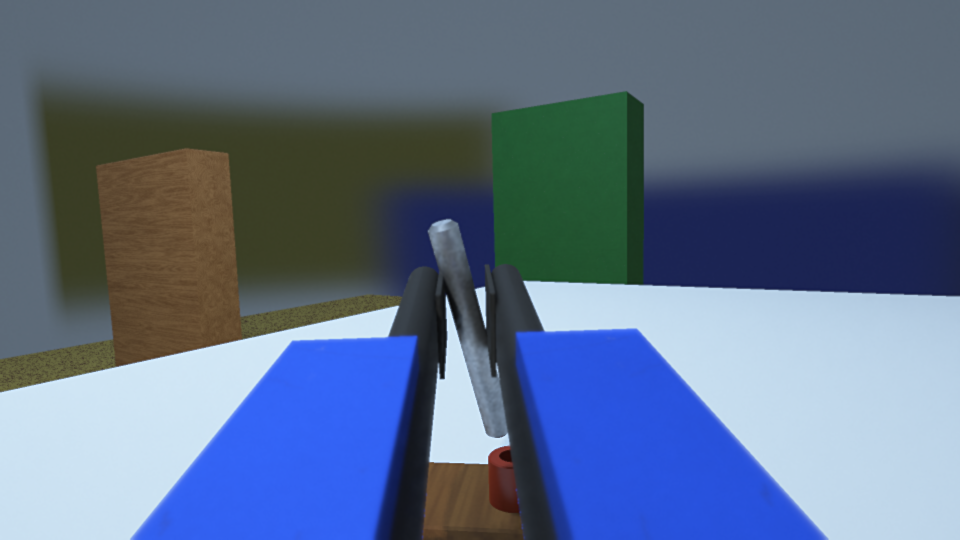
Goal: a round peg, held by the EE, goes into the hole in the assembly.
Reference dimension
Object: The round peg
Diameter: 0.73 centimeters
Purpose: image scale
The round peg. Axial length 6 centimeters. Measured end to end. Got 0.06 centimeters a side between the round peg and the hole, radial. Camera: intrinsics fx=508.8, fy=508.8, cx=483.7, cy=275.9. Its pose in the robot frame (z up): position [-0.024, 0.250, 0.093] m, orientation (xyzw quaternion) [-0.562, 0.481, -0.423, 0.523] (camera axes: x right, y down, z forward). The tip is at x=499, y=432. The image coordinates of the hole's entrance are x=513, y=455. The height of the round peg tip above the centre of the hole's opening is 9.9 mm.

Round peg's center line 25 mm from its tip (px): x=477, y=352
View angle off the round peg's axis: 55°
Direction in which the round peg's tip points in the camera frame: [0.24, 0.92, 0.31]
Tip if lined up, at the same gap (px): x=512, y=422
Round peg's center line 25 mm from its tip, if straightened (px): x=497, y=342
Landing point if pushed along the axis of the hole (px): x=500, y=467

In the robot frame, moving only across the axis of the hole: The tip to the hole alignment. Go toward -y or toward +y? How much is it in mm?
3 mm -y

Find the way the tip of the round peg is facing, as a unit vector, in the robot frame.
[0.26, -0.17, -0.95]

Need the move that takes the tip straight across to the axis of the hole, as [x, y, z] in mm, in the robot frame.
[7.4, -2.8, 0.0]

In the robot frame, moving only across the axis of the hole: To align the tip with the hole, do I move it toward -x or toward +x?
+x

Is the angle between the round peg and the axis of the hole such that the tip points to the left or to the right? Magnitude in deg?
12° right

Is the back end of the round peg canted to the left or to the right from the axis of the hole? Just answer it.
Left

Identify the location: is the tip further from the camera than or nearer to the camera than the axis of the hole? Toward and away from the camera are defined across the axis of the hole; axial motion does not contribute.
Nearer

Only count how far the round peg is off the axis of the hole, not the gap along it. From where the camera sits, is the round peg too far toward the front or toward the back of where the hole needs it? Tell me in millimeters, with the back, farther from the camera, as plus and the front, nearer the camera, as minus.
-7 mm

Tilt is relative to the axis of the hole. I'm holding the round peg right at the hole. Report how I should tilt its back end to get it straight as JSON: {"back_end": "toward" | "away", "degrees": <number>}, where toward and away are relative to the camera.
{"back_end": "away", "degrees": 14}

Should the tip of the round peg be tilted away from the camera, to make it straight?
No

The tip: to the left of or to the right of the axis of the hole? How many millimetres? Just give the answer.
4 mm left

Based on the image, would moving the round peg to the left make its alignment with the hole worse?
Yes
